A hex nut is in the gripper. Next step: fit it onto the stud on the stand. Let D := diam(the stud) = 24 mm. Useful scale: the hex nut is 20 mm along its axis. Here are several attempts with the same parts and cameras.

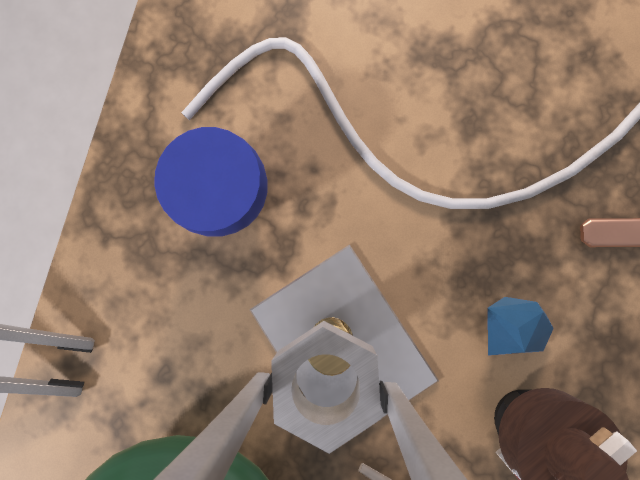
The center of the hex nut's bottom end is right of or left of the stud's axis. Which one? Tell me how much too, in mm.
Left, 1.6 mm

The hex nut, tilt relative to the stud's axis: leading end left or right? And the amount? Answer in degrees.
0°

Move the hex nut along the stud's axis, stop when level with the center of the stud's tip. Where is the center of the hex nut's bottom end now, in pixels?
(327, 362)

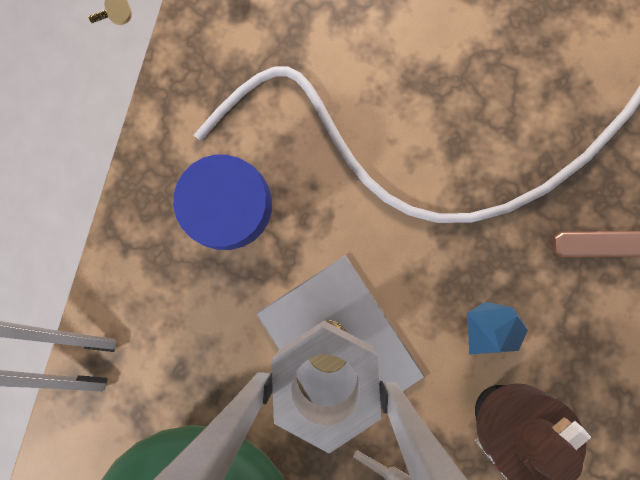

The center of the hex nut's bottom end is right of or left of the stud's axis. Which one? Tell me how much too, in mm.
0.0 mm

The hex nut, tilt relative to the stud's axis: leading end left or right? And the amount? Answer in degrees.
0°

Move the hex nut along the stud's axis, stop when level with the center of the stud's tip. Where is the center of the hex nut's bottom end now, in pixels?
(328, 350)

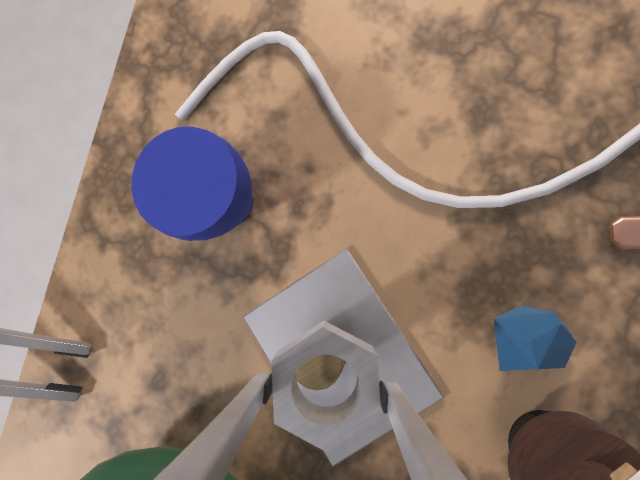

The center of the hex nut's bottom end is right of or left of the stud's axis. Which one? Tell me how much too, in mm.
Right, 6.0 mm

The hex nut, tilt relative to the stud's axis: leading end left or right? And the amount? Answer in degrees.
Left, 6°

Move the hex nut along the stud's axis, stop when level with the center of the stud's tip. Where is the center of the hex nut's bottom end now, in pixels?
(329, 369)

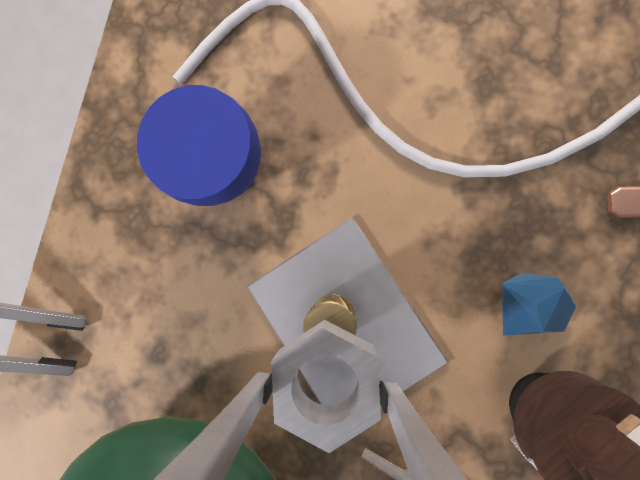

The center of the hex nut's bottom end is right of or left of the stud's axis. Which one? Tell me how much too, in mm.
Left, 0.2 mm

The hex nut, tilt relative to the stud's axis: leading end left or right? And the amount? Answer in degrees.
Left, 1°

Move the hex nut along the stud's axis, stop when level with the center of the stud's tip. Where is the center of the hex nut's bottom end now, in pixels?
(328, 368)

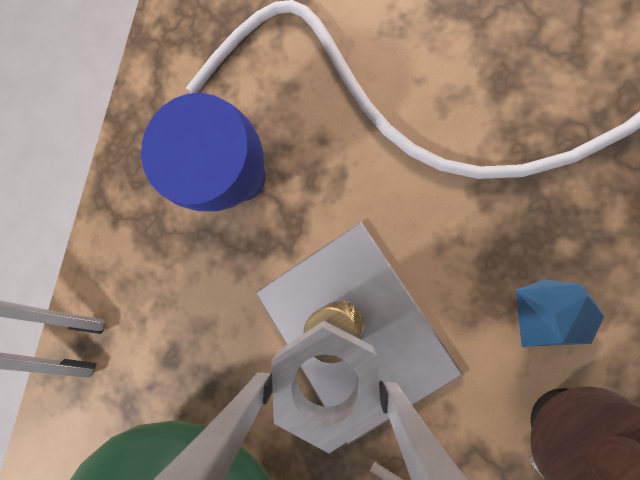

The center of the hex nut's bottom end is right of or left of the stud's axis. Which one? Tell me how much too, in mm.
Left, 0.5 mm

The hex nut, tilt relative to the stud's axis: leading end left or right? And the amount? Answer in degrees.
Left, 8°

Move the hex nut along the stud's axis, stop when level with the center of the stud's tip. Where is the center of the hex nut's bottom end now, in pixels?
(328, 372)

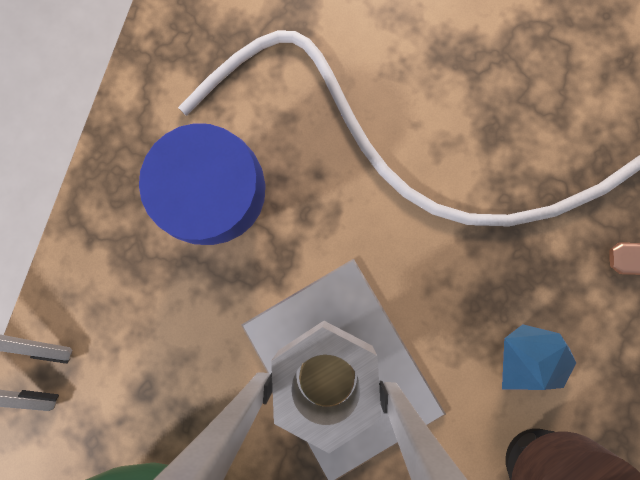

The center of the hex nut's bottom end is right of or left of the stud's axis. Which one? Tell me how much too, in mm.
Right, 0.1 mm

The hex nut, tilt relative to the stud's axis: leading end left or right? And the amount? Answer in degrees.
Left, 1°

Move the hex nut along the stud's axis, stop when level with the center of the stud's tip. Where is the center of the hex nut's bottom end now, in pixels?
(327, 372)
